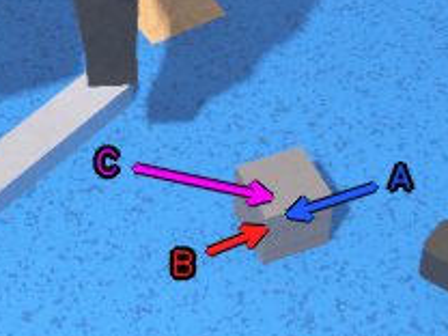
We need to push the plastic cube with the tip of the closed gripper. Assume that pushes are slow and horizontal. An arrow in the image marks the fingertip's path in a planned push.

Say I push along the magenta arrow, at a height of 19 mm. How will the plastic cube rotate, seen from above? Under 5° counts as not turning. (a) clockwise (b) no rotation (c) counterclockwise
a
